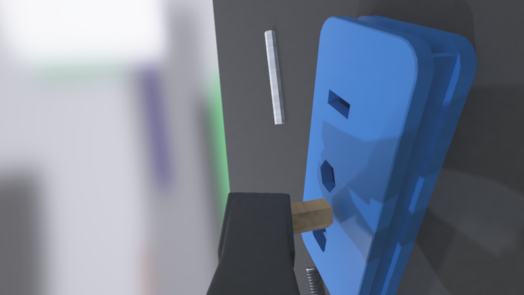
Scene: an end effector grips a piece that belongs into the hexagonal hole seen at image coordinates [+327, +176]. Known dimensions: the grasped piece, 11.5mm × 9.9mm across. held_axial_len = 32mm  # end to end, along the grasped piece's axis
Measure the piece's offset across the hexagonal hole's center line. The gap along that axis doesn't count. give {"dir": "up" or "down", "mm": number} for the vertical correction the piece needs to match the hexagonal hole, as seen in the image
{"dir": "up", "mm": 13}
